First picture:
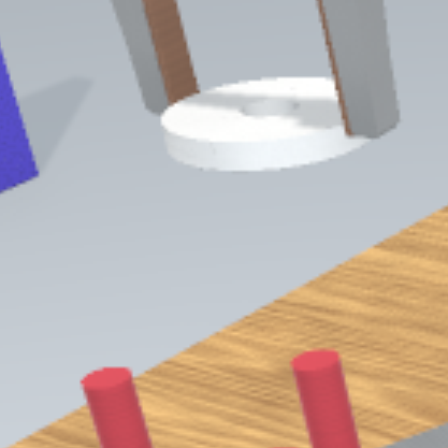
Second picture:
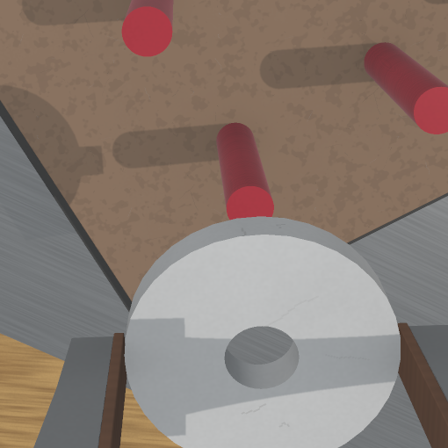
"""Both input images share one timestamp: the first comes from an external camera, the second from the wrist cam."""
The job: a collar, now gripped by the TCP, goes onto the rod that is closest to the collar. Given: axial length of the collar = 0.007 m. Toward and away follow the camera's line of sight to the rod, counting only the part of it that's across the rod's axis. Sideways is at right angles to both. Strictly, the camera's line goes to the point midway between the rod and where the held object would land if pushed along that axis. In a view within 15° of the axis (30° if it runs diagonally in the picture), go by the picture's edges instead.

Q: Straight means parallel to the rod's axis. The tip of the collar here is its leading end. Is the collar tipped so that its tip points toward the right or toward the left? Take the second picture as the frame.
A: Its tip points toward the right.
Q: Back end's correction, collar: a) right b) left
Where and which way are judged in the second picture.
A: a
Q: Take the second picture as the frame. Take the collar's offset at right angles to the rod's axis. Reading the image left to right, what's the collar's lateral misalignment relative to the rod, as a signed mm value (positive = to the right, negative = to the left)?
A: -3.3 mm
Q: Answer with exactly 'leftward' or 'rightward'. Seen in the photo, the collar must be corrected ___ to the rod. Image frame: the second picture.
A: rightward
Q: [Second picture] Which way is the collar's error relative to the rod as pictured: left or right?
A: Left
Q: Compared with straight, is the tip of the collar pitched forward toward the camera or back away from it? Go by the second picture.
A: The tip is pitched forward toward the camera.
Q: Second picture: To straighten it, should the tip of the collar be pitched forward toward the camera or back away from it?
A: The tip should be pitched back away from the camera.
